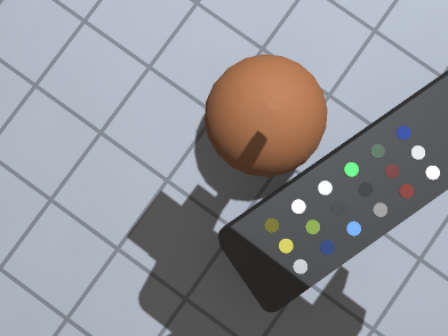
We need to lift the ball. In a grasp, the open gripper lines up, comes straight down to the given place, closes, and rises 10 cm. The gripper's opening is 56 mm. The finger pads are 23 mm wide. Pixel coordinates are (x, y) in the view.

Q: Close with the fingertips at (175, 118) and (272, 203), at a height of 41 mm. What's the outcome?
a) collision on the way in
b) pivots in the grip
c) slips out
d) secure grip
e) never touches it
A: c
